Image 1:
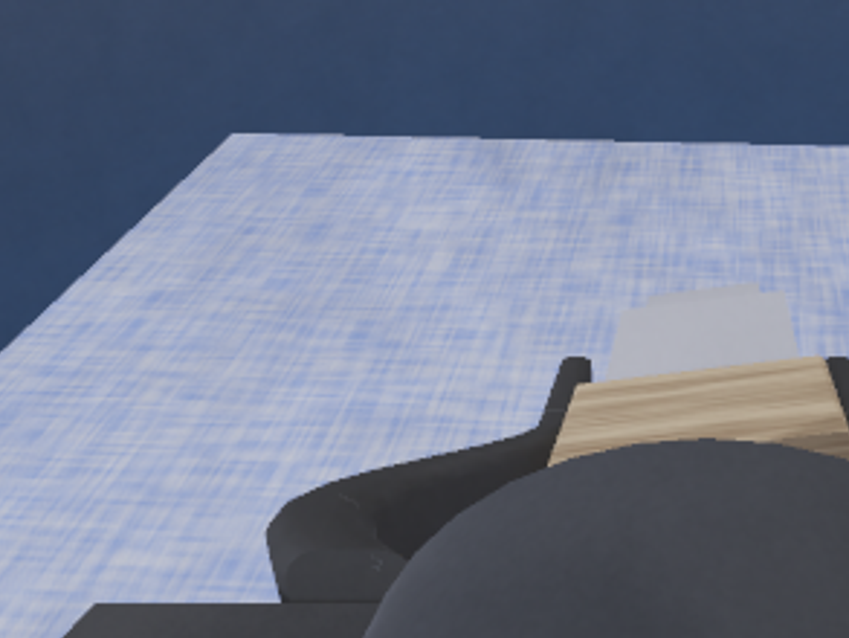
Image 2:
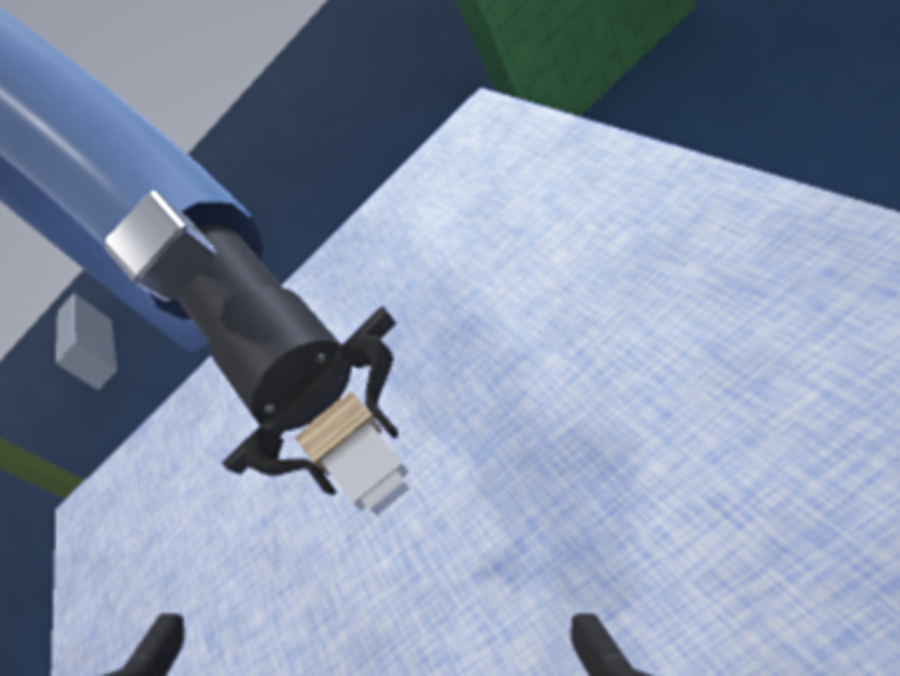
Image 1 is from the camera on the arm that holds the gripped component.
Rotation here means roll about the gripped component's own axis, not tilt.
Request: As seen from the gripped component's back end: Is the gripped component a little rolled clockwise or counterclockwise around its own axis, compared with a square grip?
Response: counterclockwise

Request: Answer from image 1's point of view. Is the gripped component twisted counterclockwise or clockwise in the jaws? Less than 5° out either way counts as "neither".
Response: counterclockwise
